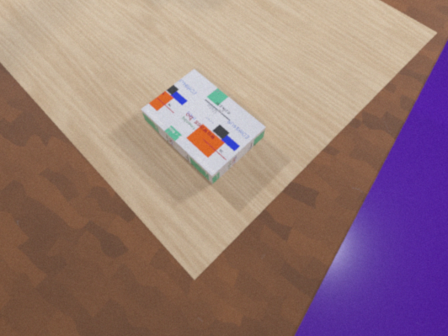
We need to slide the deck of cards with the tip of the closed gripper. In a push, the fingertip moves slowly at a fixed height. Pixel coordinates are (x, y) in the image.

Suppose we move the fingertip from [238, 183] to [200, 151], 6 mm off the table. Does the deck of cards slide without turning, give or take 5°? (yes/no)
no
